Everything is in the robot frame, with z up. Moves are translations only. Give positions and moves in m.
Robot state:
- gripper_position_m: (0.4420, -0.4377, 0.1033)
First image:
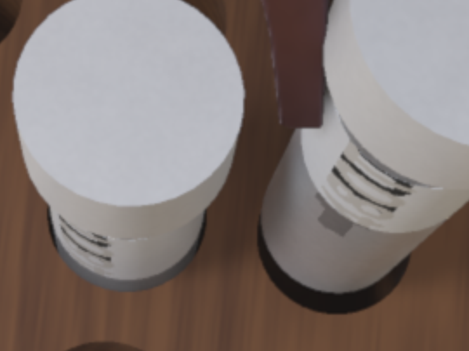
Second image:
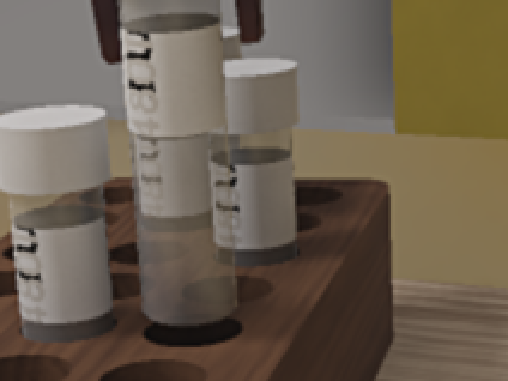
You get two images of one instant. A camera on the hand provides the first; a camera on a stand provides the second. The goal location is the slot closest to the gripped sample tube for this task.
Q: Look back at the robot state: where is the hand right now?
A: (0.4420, -0.4377, 0.1033)
